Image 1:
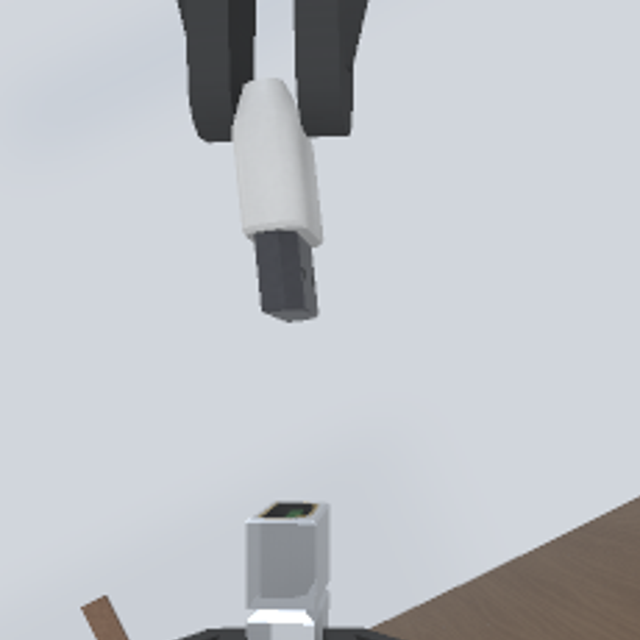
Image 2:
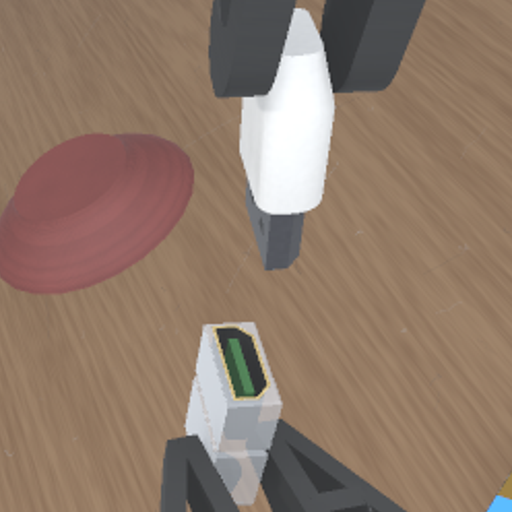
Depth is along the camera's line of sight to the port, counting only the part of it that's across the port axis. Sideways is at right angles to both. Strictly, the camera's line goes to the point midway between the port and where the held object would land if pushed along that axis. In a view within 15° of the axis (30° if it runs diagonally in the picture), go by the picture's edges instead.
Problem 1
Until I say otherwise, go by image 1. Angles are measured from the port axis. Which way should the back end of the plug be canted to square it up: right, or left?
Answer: It should be canted right.

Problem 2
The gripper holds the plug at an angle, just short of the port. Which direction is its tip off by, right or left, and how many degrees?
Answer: Right, 6 degrees
